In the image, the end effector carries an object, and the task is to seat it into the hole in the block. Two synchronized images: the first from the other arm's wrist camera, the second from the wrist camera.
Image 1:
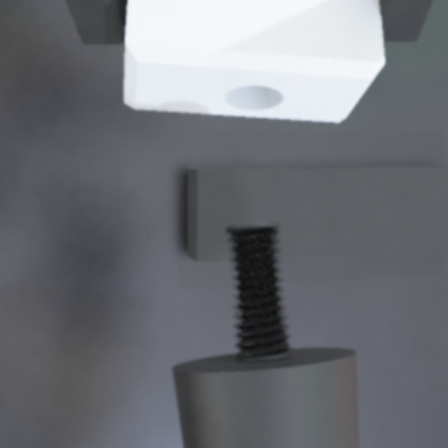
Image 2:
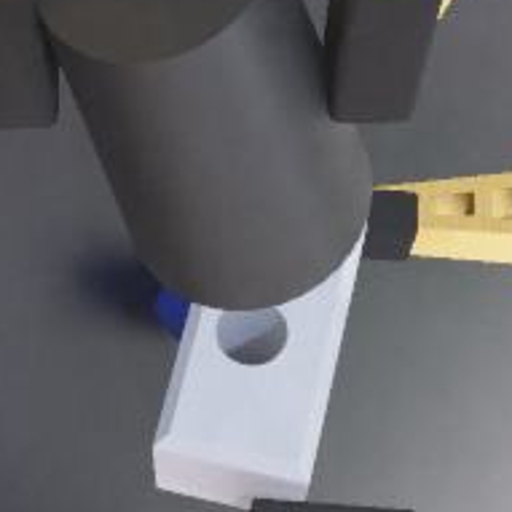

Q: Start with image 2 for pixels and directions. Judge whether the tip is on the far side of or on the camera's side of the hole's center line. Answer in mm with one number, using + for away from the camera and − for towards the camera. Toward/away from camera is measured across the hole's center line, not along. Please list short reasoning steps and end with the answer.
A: Image 2: tip at (273, 259), hole at (251, 332)
Image 1: tip at (252, 224), hole at (254, 98)
Let g be the gap along the axis, d the offset away from image 2's camera, and s the offset to the right in image 2
s ≈ 2.3 mm
In image 2 it looks 10.3 mm out along the axis: 0.39 g + 0.92 d - 0.01 s = 10.3
In image 1 it looks 22.1 mm out along the axis: 0.91 g - 0.02 d - 0.42 s = 22.1
Solving: g = 25.4 mm, d = 0.5 mm
Answer: 0.5

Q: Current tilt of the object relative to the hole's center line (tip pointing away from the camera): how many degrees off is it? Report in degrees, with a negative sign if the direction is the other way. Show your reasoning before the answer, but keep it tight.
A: Tip at (273, 259)
50 mm back along its center line: (203, 88)
If it were straight, that would be at (295, 55)
The difference has a component of 35.0 px towards the camera
At about 7.96 px/mm, that's 35.0 / 7.96 = 4.4 mm
Its back end leans asin(4.4 / 50) = 5° that way, so its tip points away from the camera
Answer: 5

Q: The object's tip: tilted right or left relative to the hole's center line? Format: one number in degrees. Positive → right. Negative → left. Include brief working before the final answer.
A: Tip at (273, 259)
50 mm back along its center line: (203, 88)
If it were straight, that would be at (295, 55)
The difference has a component of 88.5 px left
At about 9.4 px/mm, that's 88.5 / 9.4 = 9.4 mm
Its back end leans asin(9.4 / 50) = 11° that way, so its tip points right
Answer: 11

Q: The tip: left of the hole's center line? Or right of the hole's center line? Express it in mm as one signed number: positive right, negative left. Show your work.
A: Tip at (273, 259), hole at (251, 332)
Gap along the axis ≈ 25.5 mm
Pushed straight in, it lands at (266, 330)
Its miss has a component of 14.5 px right
Scale that way ≈ 6.38 px/mm
Offset = 14.5 / 6.38 = 2.3 mm
Answer: 2.3
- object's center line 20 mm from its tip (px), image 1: (262, 343)
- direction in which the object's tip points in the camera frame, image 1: [-0.09, -0.98, 0.20]
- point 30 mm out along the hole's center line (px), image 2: (258, 247)
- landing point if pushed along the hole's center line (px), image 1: (252, 93)

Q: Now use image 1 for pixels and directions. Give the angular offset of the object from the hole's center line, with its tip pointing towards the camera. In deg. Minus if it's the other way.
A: 11

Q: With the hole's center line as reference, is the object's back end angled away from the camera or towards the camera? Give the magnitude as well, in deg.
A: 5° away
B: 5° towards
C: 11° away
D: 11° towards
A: C
